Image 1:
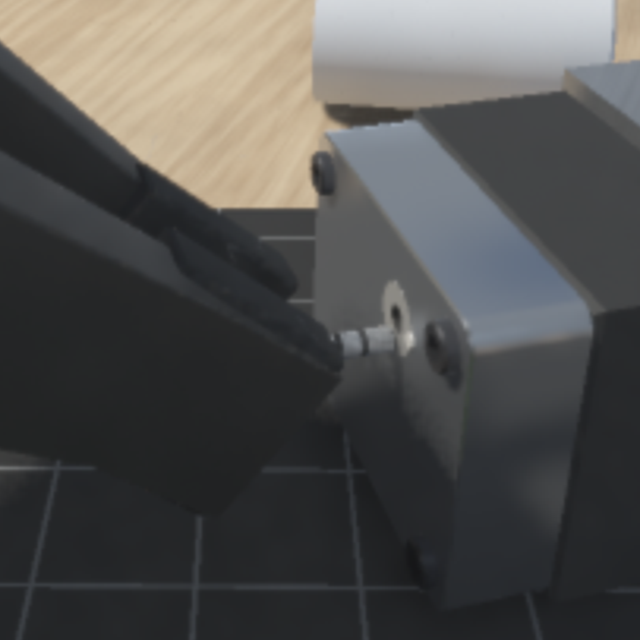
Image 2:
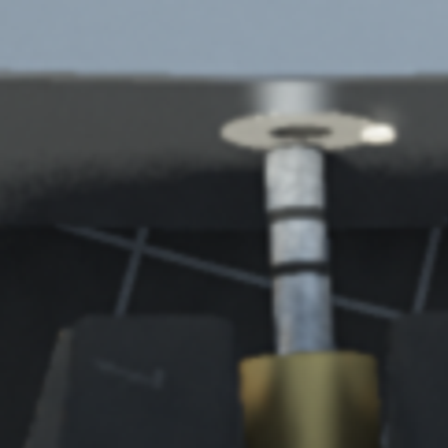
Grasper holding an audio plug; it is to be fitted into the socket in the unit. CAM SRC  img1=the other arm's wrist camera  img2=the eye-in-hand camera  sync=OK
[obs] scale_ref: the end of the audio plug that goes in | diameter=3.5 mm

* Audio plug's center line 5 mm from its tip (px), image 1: [358, 343]
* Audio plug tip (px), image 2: [293, 147]
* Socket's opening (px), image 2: [300, 131]
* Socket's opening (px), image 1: [397, 318]
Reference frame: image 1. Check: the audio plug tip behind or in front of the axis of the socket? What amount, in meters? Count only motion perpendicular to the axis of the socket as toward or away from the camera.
0.0024 m behind
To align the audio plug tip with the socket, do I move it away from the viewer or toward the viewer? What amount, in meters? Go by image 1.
0.0024 m toward
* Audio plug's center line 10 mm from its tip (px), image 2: [302, 300]
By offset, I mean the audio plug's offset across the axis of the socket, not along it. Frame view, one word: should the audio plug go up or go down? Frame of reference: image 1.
up
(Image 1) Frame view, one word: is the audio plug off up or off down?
down
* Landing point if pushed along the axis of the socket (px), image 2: [293, 144]
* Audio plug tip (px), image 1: [393, 338]
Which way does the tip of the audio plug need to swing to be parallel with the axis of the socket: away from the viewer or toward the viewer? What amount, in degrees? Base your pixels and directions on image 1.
3.0 degrees toward
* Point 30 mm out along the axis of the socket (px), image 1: [174, 355]
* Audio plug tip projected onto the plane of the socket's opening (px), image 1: [394, 338]
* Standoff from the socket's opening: 0.0002 m
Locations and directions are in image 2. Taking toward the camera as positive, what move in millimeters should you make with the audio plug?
3.4 mm
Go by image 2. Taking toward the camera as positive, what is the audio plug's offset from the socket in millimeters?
-3.4 mm
